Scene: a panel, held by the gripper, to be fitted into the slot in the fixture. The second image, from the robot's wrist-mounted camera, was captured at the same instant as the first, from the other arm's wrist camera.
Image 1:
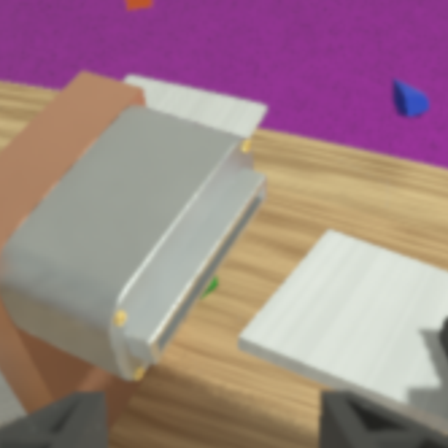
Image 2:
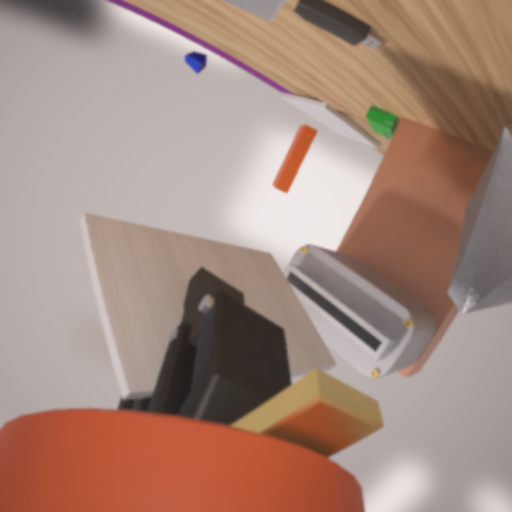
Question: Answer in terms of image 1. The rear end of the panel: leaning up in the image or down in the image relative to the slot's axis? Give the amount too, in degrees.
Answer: 0.0°

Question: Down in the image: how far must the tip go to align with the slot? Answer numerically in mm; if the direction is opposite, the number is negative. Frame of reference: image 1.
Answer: 2.7

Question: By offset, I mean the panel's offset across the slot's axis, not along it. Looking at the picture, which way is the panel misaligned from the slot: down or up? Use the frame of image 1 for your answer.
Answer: Up

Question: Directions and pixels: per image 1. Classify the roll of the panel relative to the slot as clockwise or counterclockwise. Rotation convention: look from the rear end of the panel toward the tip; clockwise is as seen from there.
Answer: Clockwise

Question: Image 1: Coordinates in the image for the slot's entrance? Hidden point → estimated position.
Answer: (214, 264)

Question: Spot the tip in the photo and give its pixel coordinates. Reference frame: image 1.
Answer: (287, 282)

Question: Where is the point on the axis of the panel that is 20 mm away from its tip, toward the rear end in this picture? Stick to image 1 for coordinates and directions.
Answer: (349, 306)

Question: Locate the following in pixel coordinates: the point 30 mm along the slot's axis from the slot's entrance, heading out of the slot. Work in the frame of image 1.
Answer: (303, 298)

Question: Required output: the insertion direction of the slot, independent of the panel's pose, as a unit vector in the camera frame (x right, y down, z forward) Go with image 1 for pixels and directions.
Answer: [-0.90, -0.34, 0.28]

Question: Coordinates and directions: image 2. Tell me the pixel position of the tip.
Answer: (299, 307)

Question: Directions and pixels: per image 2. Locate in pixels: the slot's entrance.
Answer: (330, 308)

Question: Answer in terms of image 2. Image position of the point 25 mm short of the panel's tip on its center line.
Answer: (264, 306)

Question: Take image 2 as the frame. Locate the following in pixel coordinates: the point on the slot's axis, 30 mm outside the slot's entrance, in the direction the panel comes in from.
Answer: (296, 307)

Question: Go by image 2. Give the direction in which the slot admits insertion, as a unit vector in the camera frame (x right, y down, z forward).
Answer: [0.72, 0.16, 0.67]

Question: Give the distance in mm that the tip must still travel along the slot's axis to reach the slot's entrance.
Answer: 23.9 mm

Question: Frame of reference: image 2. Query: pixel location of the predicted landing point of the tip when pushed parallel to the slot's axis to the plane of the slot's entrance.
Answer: (325, 308)

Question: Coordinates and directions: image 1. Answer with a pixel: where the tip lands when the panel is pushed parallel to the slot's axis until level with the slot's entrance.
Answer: (217, 255)
